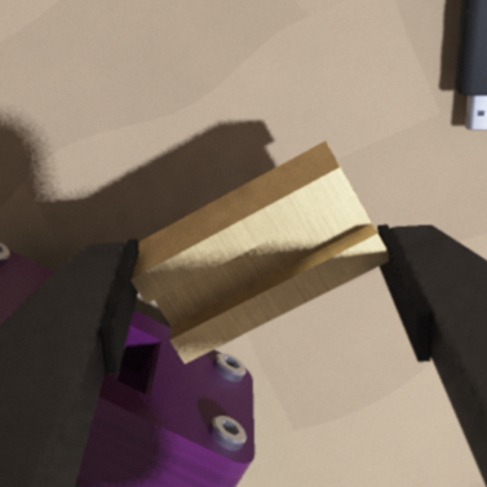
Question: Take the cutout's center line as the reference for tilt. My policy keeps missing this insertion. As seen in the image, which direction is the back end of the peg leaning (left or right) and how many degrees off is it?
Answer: Right, 32.6 degrees

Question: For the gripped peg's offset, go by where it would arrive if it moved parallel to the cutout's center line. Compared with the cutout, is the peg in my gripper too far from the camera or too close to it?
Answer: It's too far from the camera.

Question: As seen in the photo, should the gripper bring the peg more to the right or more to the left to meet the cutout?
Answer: It should bring it more to the left.
